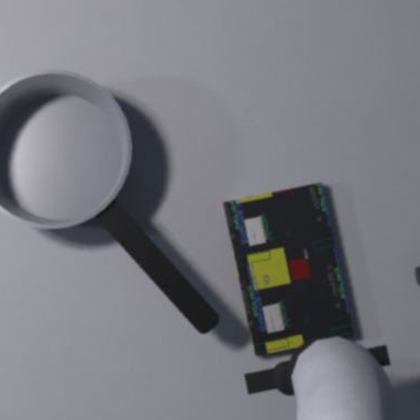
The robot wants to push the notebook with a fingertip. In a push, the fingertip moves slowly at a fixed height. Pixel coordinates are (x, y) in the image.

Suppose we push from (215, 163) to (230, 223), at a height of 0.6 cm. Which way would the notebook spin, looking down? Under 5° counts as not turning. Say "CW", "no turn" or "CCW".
CCW

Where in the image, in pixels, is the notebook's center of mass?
(287, 268)
